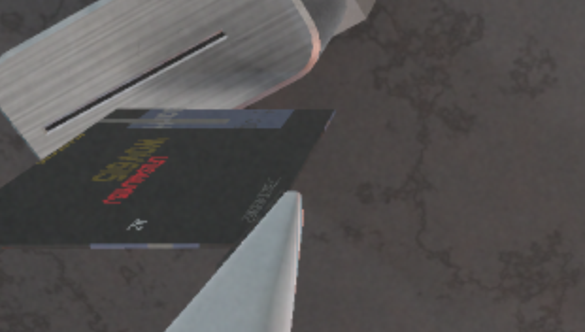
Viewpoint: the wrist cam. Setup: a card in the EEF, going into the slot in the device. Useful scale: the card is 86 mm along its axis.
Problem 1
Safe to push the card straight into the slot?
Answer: Not yet. Tilt the card's tail end 2° toward the bottom of the picture, pivoting on its tip. Turn it 28° anticlockwise, as seen from its tail end. Move the card 24.6 mm to the left and 5.6 mm toward the top of the picture. Then guide it straight in.
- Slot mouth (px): [132, 83]
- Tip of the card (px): [227, 110]
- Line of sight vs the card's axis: 21°
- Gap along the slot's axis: 7.2 mm
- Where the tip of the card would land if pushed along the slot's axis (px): [233, 102]
